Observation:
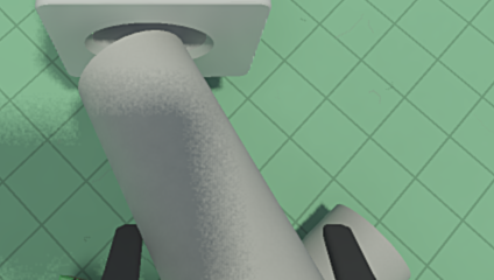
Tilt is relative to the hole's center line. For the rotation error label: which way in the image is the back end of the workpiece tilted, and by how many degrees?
Right, 23°
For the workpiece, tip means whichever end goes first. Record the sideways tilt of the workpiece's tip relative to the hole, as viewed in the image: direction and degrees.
Left, 23°
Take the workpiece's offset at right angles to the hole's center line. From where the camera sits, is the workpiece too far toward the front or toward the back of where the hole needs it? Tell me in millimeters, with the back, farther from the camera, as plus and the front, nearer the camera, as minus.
-1.8 mm
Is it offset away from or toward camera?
Toward
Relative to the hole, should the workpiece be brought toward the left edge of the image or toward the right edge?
It should be brought toward the right edge.
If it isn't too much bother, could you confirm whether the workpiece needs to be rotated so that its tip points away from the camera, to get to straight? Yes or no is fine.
No
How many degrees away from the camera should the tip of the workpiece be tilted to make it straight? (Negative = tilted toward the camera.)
-21°
